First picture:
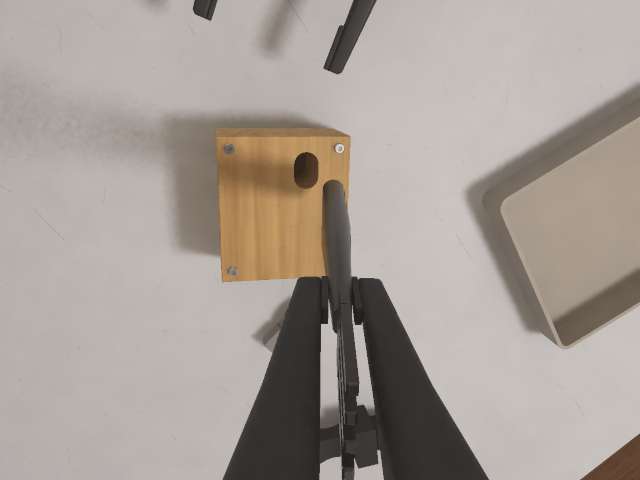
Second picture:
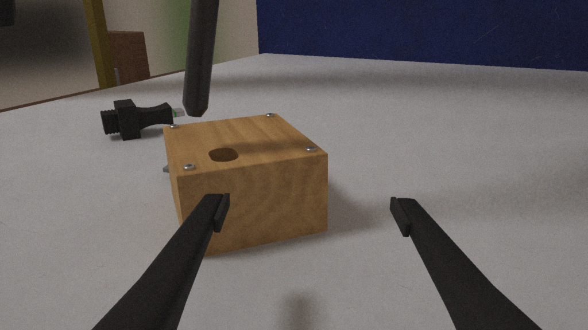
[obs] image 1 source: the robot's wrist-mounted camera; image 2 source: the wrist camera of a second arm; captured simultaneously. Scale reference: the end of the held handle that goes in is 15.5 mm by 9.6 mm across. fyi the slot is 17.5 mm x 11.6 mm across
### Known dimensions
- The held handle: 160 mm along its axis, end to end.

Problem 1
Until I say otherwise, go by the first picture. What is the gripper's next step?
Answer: Tilt the held handle's rear end 12° right, pivoting on its leading end. Shift the held handle 9 mm left and 8 mm up in the image. Then push it straight in.

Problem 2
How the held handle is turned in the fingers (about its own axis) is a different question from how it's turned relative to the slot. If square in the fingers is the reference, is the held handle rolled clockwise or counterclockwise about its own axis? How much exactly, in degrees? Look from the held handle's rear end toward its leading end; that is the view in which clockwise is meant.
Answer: 0°
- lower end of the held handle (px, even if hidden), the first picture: x=332, y=194
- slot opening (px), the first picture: x=306, y=170
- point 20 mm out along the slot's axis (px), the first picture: x=314, y=178
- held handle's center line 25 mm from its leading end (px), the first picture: x=333, y=209
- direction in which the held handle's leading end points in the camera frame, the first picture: [0.01, -0.32, 0.95]
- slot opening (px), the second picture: x=223, y=154
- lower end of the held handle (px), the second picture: x=194, y=114
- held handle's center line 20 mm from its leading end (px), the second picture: x=198, y=66
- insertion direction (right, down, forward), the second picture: [0.02, 0.93, 0.37]
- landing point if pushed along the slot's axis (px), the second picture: x=198, y=151
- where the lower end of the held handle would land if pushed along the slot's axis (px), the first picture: x=325, y=187
